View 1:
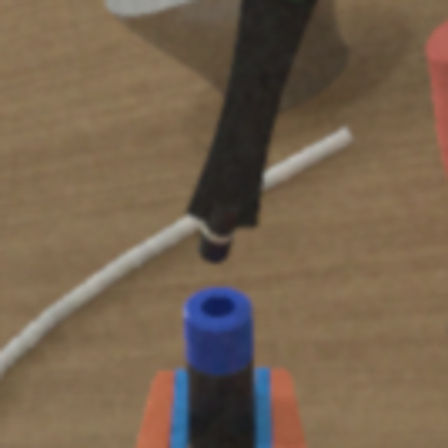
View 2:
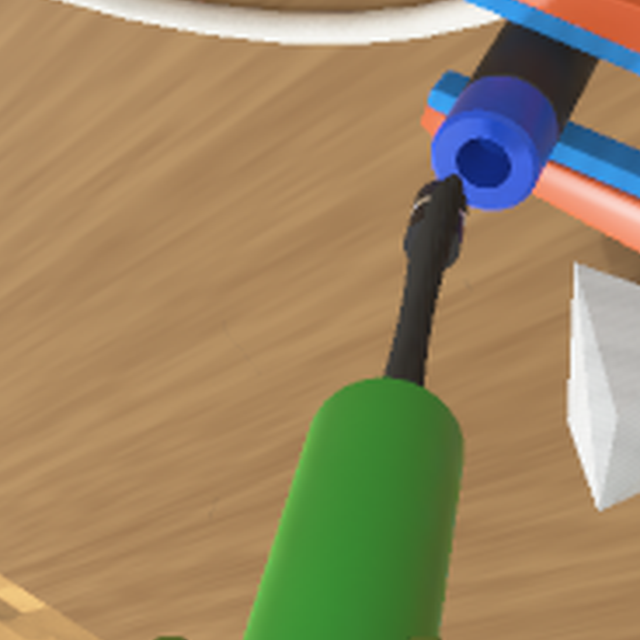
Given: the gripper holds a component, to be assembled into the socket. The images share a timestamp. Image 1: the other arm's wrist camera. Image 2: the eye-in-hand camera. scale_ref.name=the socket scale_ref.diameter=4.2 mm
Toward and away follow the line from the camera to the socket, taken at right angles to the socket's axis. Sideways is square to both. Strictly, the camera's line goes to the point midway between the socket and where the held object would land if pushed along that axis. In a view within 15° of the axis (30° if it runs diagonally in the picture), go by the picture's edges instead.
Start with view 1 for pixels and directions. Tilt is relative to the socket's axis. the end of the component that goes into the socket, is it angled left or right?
left

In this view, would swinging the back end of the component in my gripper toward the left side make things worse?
No

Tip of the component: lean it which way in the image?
Right

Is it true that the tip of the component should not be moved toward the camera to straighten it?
No

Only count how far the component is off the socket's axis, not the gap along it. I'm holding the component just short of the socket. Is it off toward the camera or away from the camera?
It's off away from the camera.
